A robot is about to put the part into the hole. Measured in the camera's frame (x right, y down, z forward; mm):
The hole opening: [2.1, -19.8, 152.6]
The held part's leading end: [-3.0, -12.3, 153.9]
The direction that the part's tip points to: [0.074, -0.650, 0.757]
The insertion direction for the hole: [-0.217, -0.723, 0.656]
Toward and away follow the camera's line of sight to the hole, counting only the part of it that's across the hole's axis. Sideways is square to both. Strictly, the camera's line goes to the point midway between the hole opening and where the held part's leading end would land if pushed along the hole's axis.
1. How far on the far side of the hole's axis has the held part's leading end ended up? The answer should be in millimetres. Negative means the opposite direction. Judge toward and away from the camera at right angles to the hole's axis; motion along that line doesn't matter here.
+4.4
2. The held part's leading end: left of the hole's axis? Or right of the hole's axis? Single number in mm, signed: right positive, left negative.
-7.2
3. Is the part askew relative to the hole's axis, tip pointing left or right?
right
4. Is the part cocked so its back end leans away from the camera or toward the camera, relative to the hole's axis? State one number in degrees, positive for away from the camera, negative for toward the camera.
-11
